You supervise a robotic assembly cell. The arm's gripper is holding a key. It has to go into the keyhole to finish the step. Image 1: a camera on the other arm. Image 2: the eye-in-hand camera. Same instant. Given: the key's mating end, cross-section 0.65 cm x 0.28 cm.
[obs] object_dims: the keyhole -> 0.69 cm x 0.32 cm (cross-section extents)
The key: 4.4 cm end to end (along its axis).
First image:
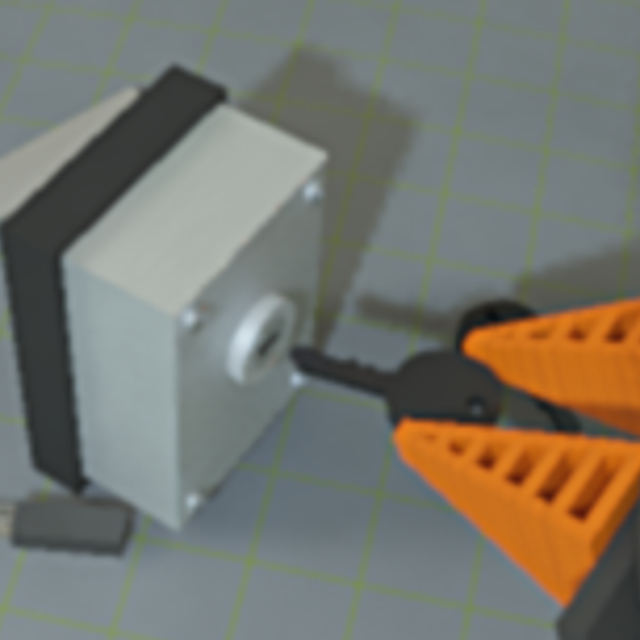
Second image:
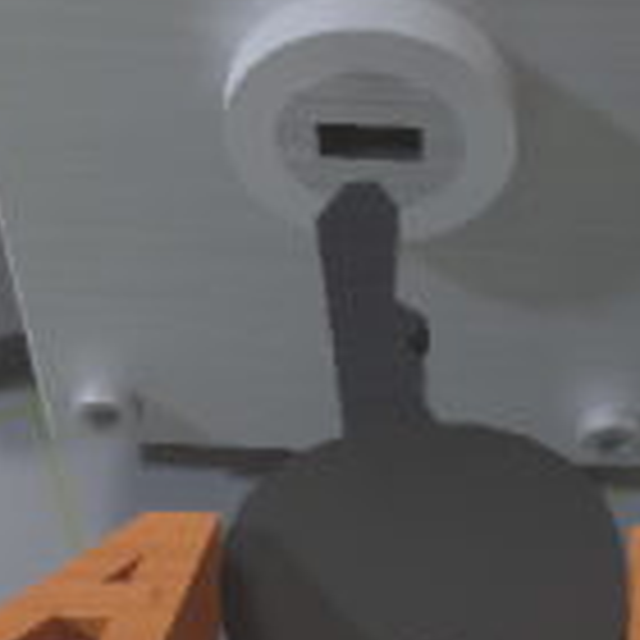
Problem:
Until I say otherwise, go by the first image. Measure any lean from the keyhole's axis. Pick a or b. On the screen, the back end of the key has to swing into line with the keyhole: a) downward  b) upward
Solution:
a
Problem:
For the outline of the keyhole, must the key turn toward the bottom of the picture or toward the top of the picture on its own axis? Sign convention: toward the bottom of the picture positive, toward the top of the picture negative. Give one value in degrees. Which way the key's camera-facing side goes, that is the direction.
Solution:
-2.4
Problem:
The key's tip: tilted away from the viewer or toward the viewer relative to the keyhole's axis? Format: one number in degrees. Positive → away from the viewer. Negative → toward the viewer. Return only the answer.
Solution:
-1.0
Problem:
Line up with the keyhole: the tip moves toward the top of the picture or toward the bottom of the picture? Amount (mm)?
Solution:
0.3 mm down
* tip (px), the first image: [291, 353]
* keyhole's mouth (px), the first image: [269, 343]
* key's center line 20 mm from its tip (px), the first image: [383, 381]
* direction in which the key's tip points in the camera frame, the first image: [-0.89, -0.32, 0.32]
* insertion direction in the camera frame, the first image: [-0.81, -0.50, 0.31]
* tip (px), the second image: [362, 197]
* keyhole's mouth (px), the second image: [369, 142]
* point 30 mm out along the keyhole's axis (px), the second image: [334, 520]
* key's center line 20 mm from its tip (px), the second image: [398, 427]
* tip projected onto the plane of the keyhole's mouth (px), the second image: [368, 135]
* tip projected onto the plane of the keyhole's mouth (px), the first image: [269, 341]
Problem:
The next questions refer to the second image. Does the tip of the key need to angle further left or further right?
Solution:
Further right
